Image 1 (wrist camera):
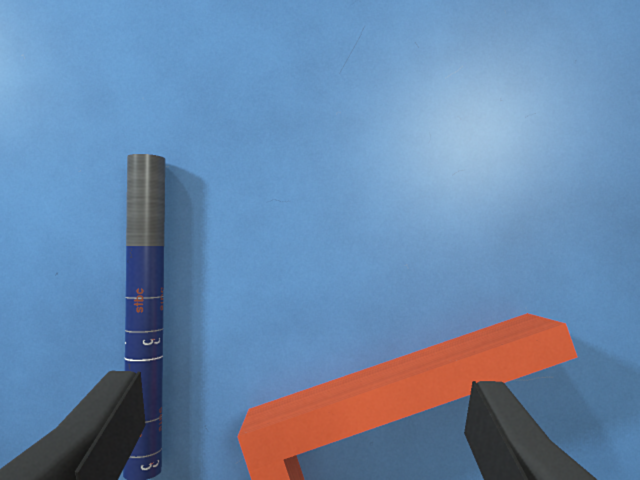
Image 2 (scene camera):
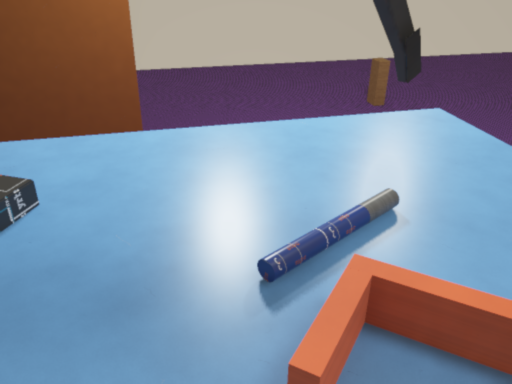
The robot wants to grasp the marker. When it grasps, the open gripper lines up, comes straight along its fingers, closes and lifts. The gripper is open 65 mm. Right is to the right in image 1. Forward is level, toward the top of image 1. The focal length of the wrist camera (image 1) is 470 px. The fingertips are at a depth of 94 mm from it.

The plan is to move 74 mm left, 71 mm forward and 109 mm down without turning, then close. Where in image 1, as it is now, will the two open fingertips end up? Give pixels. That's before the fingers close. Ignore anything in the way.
[62, 157] and [213, 162]

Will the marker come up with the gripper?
No

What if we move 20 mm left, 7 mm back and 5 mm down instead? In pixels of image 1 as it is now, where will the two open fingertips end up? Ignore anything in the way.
[53, 425] and [365, 433]

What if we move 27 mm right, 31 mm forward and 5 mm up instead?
[278, 243] and [614, 254]

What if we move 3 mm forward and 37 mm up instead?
[32, 466] and [569, 479]

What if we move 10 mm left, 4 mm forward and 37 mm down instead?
[154, 342] and [388, 348]

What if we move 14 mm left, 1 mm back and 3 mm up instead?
[63, 411] and [401, 420]
